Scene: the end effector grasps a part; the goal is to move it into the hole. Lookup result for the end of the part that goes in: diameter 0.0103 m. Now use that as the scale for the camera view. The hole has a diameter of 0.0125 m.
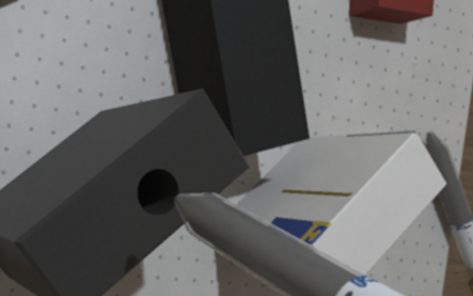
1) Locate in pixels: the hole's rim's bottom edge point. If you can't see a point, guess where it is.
(155, 215)

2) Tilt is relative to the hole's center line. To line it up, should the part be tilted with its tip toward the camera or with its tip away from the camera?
Tilt it 11° with its tip away from the camera.

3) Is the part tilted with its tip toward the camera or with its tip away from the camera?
It's tilted 11° with its tip toward the camera.

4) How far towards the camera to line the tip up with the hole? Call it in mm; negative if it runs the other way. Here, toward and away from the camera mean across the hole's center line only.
-7

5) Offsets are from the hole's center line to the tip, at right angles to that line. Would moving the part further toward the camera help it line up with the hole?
No

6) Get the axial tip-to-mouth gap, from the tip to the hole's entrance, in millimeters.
24 mm

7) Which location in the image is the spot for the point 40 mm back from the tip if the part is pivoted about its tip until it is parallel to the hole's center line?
(300, 211)

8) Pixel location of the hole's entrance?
(158, 192)

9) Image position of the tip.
(178, 199)

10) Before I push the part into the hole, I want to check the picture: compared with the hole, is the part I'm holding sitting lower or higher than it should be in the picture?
lower

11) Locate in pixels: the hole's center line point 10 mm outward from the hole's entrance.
(177, 193)

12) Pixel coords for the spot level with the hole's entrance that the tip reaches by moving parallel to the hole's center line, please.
(132, 195)

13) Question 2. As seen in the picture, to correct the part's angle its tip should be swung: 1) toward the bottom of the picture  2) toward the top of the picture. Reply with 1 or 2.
1

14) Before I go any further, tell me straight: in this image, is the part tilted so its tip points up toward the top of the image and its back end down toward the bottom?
Yes
